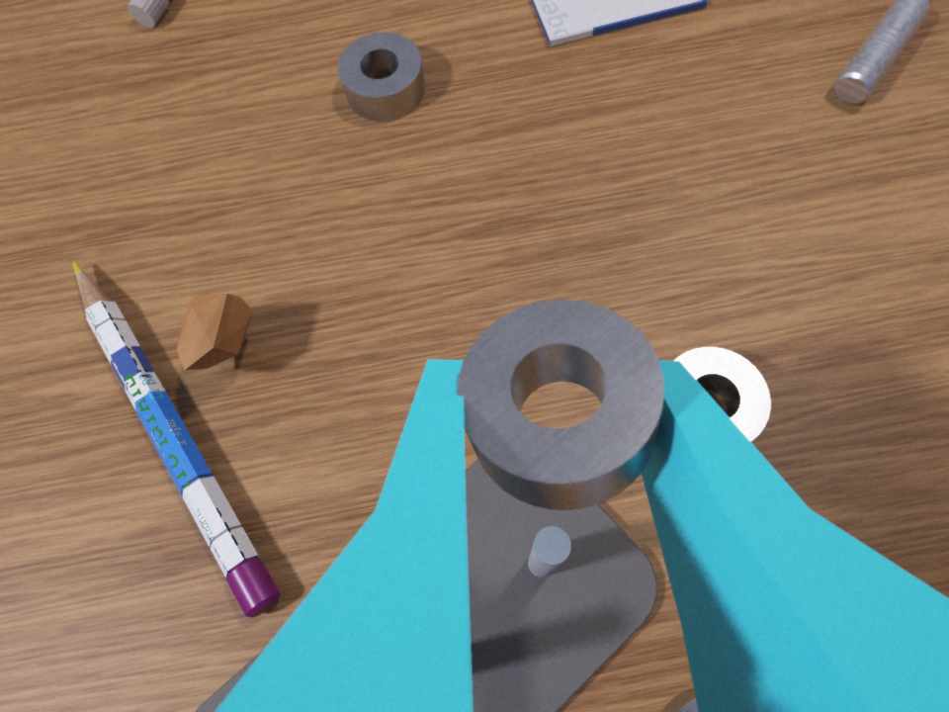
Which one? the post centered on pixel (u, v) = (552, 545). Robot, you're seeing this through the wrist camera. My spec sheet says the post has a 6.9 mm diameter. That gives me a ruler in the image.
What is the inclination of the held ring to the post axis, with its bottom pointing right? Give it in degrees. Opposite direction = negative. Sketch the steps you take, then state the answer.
Bottom at (561, 419)
10 mm back along its center line: (558, 391)
If it were straight, that would be at (566, 401)
The difference has a component of 7.5 px left
At about 6.99 px/mm, that's 7.5 / 6.99 = 1.1 mm
Its rear end leans asin(1.1 / 10) = 6° that way, so its bottom points right
=> 6
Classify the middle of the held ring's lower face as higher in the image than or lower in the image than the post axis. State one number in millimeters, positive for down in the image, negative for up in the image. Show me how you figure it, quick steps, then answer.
Bottom at (561, 419), post at (552, 545)
Gap along the axis ≈ 27.7 mm
Pushed straight on, it lands at (552, 457)
Its miss has a component of 87.8 px up in the image
Scale that way ≈ 5.28 px/mm
Offset = 87.8 / 5.28 = 16.6 mm
=> -16.6
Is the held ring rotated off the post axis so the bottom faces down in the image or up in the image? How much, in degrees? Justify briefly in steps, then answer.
Bottom at (561, 419)
10 mm back along its center line: (558, 391)
If it were straight, that would be at (566, 401)
The difference has a component of 10.6 px up in the image
At about 6.65 px/mm, that's 10.6 / 6.65 = 1.6 mm
Its rear end leans asin(1.6 / 10) = 9° that way, so its bottom points down in the image
=> Down, 9 deg
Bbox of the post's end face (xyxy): [534, 526, 570, 564]
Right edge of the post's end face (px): (571, 545)
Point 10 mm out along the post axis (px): (555, 540)
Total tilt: 11 deg
